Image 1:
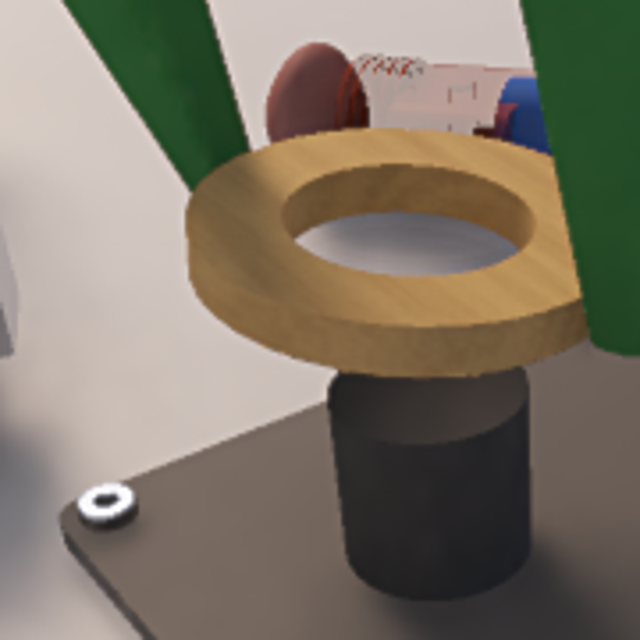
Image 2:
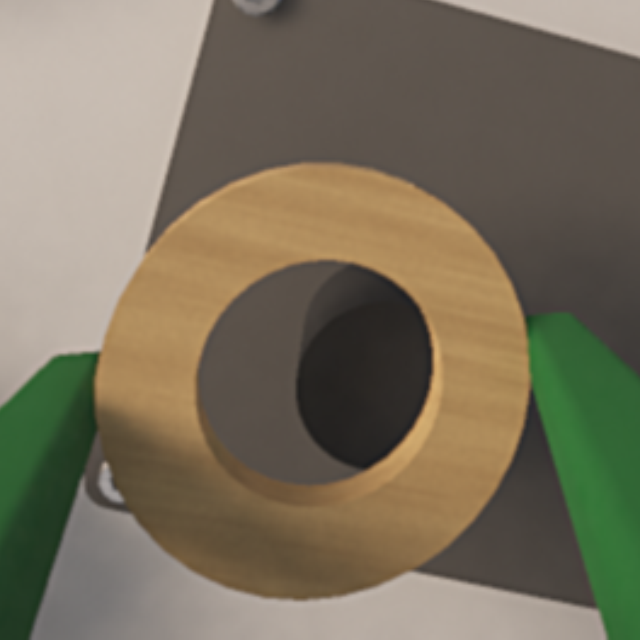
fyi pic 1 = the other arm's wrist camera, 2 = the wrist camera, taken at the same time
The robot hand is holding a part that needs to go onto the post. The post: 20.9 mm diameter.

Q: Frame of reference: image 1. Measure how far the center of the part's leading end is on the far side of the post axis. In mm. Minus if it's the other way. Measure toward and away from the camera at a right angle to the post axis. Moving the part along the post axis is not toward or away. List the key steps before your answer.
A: Image 1: leading end at (407, 266), post at (427, 387)
Image 2: leading end at (319, 367), post at (382, 387)
Let g be the gap along the axis, d the offset away from image 1's camera, and s the offset to the right in image 1
s ≈ -1.2 mm
In image 1 it looks 12.5 mm out along the axis: 0.86 g + 0.52 d = 12.5
In image 2 it looks -2.9 mm out along the axis: 0.38 g - 0.73 d - 0.58 s = -2.9
Solving: g = 8.8 mm, d = 9.5 mm
=> 9.5
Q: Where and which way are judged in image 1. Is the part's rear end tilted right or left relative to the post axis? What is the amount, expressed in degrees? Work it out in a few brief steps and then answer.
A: Leading end at (407, 266)
10 mm back along its center line: (410, 173)
If it were straight, that would be at (400, 173)
The difference has a component of 10.7 px right
At about 10.08 px/mm, that's 10.7 / 10.08 = 1.1 mm
Its rear end leans asin(1.1 / 10) = 6° that way, so its leading end points left
=> Right, 6°
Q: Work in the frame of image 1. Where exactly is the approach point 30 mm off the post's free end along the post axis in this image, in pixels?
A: (407, 96)
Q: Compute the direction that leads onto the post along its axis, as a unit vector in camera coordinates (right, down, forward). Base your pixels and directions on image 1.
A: [0.06, 0.74, 0.67]
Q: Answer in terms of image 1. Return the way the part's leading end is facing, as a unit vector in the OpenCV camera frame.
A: [-0.04, 0.75, 0.66]
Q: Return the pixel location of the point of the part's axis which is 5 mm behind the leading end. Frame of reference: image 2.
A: (321, 381)
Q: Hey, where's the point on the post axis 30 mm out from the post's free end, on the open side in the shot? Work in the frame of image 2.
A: (394, 518)
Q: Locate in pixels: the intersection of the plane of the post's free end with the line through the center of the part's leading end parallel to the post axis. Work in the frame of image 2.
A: (321, 339)
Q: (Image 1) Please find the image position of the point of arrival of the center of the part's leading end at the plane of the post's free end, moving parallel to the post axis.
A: (413, 342)
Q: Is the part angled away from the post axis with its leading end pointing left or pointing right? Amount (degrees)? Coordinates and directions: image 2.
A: Left, 4°
